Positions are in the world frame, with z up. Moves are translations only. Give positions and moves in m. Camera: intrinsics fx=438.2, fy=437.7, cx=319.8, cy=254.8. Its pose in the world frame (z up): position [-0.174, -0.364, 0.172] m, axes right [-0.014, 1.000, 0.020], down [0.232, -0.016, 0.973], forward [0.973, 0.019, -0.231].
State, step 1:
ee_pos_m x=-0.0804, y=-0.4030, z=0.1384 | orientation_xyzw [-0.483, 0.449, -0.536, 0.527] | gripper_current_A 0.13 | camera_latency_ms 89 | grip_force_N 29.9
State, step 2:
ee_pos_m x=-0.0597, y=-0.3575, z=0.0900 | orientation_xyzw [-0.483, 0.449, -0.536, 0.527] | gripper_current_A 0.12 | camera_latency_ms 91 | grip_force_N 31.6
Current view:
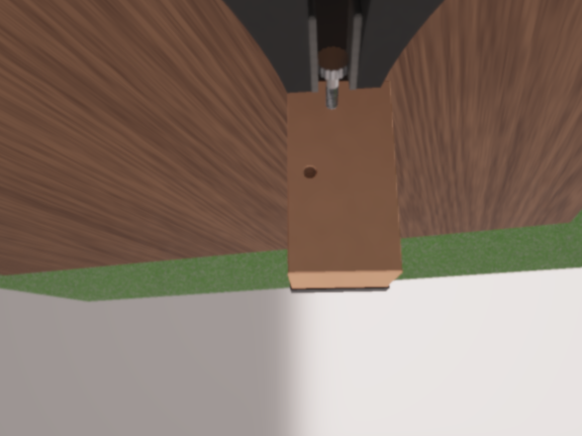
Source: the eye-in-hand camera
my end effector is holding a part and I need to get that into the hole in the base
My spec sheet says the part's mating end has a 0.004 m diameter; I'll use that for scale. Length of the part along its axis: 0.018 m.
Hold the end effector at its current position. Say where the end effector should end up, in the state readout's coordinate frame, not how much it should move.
x=-0.0597, y=-0.3575, z=0.0900

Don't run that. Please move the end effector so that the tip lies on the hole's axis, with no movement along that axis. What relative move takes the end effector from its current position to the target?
x=0.0000, y=-0.0075, z=0.0118
